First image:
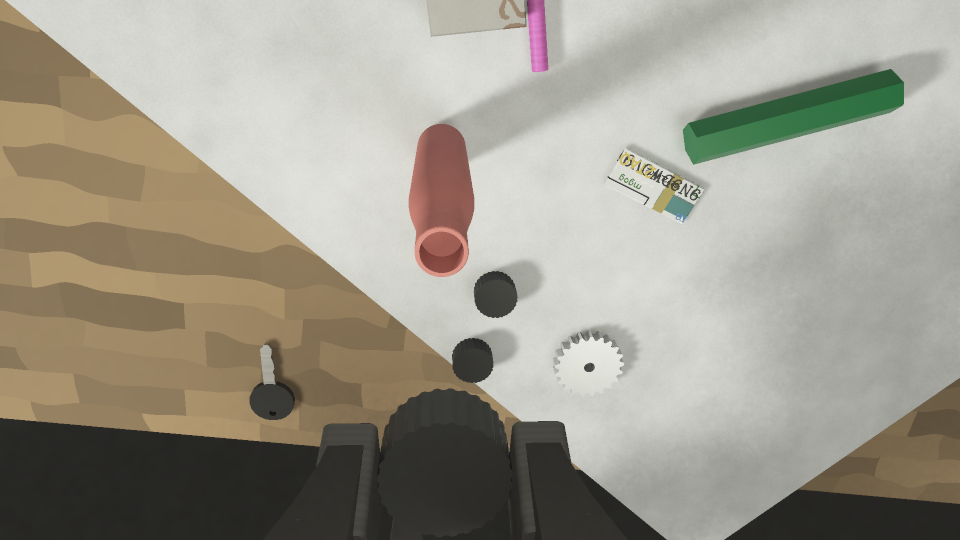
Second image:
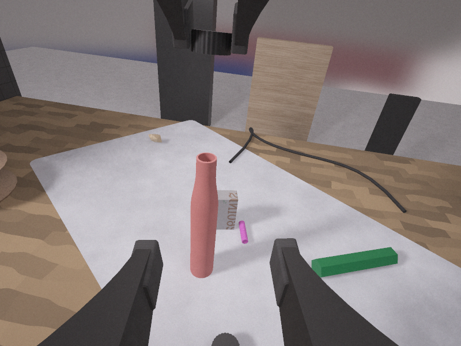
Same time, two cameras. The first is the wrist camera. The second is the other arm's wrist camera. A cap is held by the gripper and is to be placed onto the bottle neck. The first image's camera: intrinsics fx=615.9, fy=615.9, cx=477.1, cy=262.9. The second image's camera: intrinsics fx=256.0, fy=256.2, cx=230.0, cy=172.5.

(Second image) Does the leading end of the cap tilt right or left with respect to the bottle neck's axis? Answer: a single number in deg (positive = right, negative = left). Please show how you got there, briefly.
Leading end at (211, 52)
10 mm back along its center line: (212, 33)
If it were straight, that would be at (212, 33)
The difference has a component of 0.2 px right
At about 1.8 px/mm, that's 0.2 / 1.8 = 0.1 mm
Its tail end leans asin(0.1 / 10) = 1° that way, so its leading end points left
=> -1
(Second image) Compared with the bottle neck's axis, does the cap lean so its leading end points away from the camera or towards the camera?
towards
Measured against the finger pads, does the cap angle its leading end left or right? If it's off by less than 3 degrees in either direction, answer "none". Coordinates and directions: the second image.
none
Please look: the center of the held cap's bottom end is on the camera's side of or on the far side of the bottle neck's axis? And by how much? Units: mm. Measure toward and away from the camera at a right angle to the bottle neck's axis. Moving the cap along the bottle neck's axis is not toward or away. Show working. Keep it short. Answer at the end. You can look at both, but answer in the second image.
The second image: leading end at (211, 52), bottle neck at (206, 157)
The first image: leading end at (444, 443), bottle neck at (441, 252)
Let g be the gap along the axis, d the offset away from the second image's camera, and s the offset to the right in the second image
s ≈ -0.1 mm
In the second image it looks 60.4 mm out along the axis: 0.86 g + 0.51 d = 60.4
In the first image it looks 35.3 mm out along the axis: 0.38 g - 0.92 d - 0.09 s = 35.3
Solving: g = 74.7 mm, d = -7.5 mm
=> camera's side, 7.5 mm
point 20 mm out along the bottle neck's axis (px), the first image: (441, 281)
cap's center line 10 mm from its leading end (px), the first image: (445, 477)
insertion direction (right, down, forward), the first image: [-0.05, -0.39, 0.92]
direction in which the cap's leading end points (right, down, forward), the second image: [-0.10, 0.87, 0.48]
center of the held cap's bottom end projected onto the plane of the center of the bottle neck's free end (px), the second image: (206, 162)
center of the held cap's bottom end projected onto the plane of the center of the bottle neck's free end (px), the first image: (443, 276)
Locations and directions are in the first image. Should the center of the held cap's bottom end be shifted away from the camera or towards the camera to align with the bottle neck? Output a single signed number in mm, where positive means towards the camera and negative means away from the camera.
+7.5
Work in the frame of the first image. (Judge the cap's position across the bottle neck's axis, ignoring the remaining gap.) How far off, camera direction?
7.5 mm too far from the camera.
